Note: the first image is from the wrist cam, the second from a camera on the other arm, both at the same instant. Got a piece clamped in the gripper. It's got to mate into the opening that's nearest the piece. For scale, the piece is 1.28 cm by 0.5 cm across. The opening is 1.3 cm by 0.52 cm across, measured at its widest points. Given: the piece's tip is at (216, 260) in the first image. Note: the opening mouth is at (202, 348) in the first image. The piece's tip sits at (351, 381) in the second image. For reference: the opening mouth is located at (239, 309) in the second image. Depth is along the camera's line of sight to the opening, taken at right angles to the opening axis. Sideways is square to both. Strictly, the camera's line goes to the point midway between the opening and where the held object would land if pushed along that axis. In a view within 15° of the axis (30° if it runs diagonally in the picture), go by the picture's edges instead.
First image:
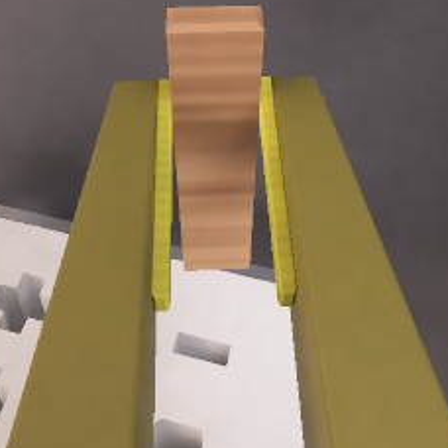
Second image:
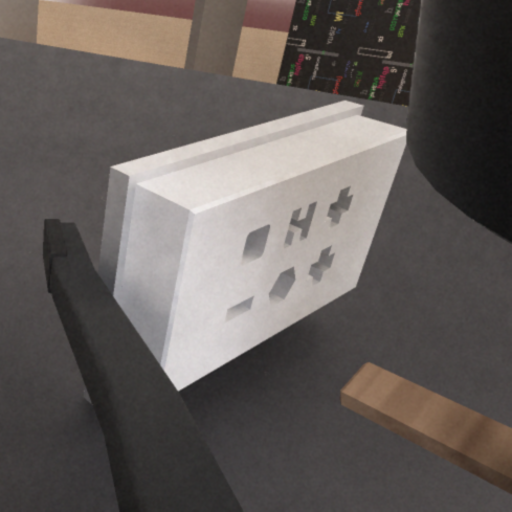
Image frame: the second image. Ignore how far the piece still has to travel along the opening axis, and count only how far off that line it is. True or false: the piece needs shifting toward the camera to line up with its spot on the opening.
False
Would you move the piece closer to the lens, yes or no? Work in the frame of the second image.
No
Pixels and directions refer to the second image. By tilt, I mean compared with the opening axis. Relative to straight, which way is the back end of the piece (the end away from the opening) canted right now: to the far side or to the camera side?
Camera side
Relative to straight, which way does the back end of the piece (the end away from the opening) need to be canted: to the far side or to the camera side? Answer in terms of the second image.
Far side
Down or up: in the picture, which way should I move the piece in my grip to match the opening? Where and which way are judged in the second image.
up
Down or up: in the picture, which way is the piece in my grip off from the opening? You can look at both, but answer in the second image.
down
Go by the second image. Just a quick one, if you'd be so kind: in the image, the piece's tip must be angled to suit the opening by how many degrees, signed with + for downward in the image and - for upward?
-5°
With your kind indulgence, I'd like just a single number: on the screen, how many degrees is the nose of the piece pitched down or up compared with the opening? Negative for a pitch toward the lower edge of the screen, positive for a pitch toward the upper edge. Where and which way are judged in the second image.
-5°
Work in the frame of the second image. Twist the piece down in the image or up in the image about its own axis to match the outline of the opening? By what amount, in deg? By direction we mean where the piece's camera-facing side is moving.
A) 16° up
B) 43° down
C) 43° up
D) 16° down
A
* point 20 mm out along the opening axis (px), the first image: (204, 303)
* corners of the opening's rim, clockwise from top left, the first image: (178, 331), (231, 345), (226, 366), (171, 352)
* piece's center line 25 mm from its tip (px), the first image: (215, 188)
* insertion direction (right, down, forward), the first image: [-0.05, 0.76, 0.64]
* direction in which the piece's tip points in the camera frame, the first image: [-0.01, 0.71, 0.70]
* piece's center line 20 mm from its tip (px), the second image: (435, 423)
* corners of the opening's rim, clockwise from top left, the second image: (227, 309), (254, 295), (250, 309), (223, 323)
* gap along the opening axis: 36 mm
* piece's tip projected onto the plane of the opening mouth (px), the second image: (235, 312)
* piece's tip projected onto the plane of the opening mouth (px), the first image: (209, 349)
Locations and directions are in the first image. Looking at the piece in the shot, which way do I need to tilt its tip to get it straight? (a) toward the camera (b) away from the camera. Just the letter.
a
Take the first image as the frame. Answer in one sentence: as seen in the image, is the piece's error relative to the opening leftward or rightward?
Its error is rightward.
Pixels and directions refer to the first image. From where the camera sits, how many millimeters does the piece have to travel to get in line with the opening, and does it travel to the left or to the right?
2 mm, to the left
